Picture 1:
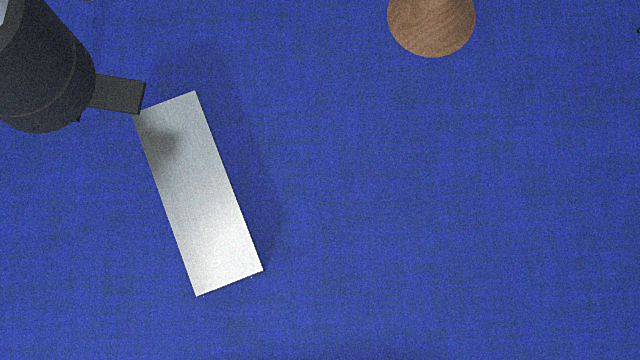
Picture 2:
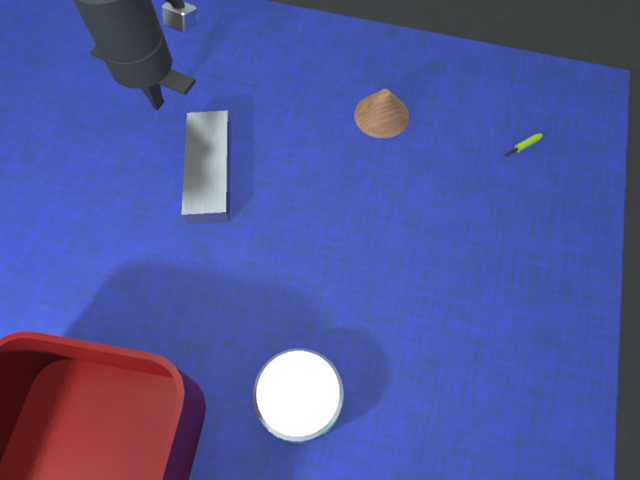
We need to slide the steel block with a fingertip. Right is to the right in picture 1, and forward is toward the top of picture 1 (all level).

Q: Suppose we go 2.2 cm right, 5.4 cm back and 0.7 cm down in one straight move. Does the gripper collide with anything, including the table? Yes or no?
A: No
